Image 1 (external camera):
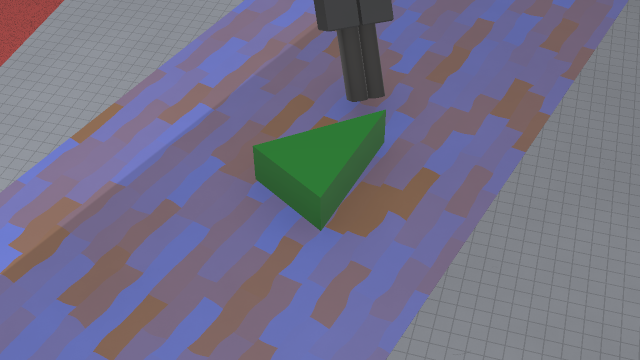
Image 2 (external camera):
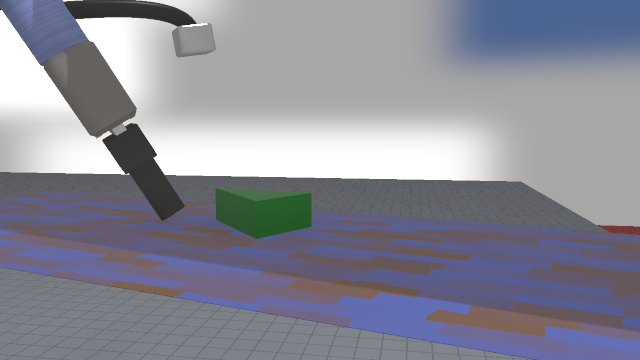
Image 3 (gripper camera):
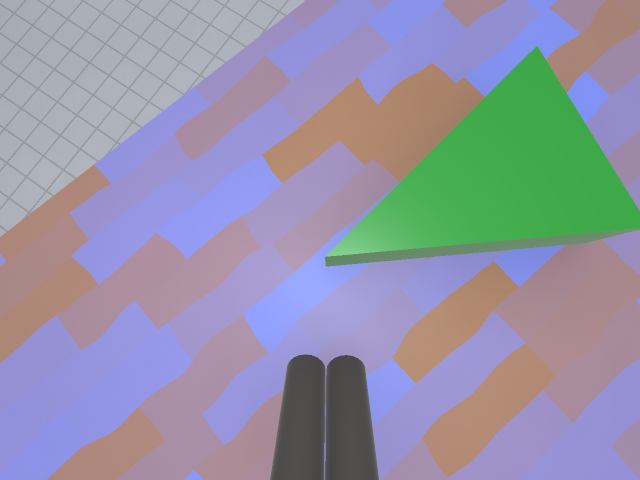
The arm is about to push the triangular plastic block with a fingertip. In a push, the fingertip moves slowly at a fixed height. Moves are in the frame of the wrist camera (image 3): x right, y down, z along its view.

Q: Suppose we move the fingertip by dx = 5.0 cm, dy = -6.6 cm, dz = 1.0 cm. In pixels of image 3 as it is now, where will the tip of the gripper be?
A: (471, 182)

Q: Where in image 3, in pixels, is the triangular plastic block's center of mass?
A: (485, 187)

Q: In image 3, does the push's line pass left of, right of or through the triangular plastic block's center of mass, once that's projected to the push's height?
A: Left of it

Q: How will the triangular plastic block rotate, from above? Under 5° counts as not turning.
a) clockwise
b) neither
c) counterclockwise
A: a
